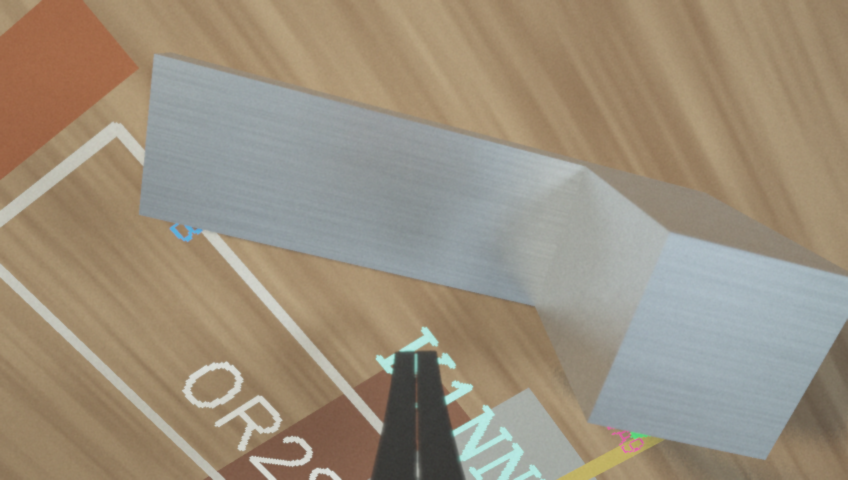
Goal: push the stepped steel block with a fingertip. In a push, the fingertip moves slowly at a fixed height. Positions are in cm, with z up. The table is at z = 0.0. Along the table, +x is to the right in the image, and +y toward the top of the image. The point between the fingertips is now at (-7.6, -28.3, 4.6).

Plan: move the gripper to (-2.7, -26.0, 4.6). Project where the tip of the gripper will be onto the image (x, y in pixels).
(642, 264)

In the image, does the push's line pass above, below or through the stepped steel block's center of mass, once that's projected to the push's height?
Through it

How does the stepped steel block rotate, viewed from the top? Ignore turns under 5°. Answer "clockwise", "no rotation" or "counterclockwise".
no rotation
